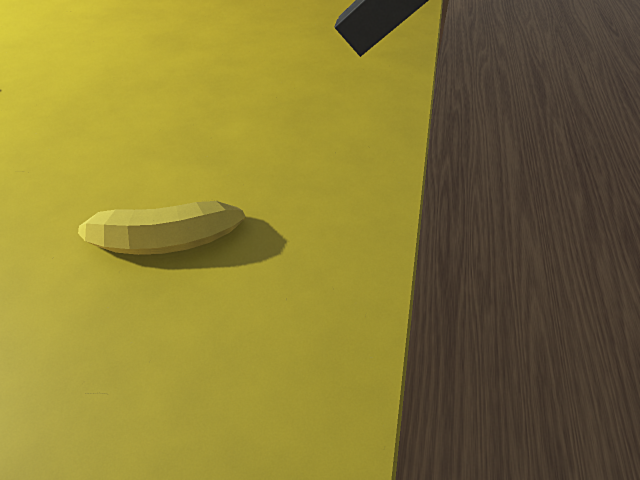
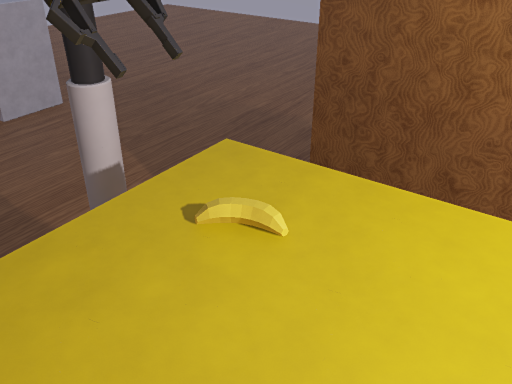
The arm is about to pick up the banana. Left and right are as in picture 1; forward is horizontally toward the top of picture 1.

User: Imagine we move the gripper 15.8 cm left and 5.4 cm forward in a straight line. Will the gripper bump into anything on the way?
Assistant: No.
